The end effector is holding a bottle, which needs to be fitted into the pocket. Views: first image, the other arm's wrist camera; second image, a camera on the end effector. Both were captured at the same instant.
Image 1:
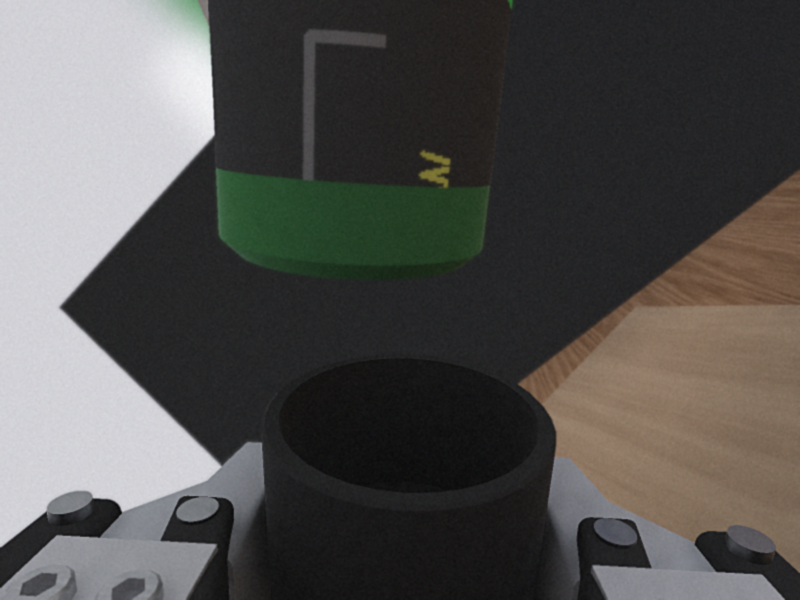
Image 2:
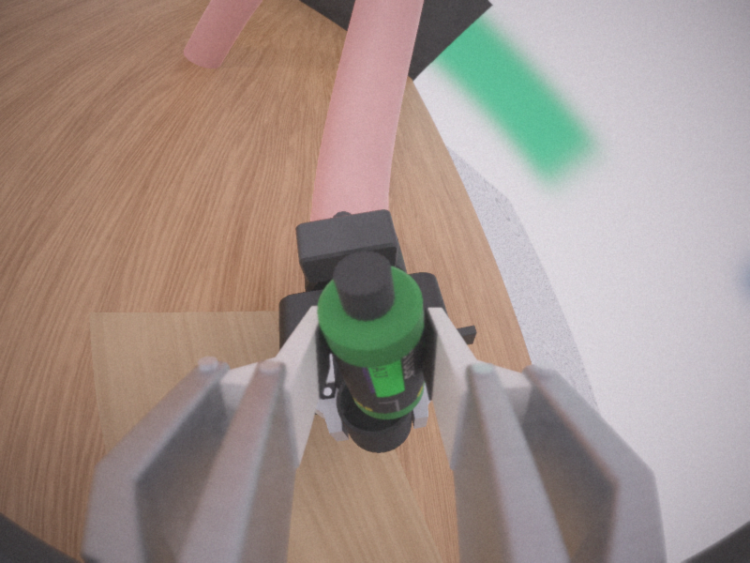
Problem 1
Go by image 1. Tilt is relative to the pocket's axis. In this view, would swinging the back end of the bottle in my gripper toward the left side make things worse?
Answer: No
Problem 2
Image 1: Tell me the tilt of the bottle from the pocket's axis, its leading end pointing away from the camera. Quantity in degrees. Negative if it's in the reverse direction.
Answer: 0
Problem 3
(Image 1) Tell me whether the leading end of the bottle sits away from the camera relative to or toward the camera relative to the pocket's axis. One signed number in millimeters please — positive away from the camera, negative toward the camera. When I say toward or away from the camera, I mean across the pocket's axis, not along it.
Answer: 4.0
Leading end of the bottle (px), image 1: (353, 251)
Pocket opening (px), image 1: (408, 409)
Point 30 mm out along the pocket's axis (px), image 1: (418, 174)
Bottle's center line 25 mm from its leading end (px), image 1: (362, 31)
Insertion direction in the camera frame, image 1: [-0.03, 0.95, 0.30]
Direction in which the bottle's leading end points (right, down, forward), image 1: [-0.07, 0.95, 0.30]
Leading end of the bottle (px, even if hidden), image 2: (388, 386)
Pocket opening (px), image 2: (373, 399)
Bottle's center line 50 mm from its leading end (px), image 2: (373, 324)
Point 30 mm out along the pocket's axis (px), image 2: (367, 373)
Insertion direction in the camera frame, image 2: [0.09, 0.65, 0.75]
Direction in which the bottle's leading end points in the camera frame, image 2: [0.12, 0.65, 0.75]
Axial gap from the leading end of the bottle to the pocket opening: 20.2 mm
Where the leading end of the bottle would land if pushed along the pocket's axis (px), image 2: (390, 403)
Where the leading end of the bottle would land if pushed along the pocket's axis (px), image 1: (353, 394)
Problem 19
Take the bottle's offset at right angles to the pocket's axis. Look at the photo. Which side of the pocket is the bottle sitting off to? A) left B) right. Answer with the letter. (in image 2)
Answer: B
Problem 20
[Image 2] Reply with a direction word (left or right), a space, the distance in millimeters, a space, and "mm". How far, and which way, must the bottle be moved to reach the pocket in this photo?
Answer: left 7.7 mm
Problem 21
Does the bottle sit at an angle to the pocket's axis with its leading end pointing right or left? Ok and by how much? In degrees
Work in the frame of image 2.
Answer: Right, 2°
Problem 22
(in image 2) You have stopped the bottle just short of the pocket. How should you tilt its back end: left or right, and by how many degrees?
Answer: Right, 2°
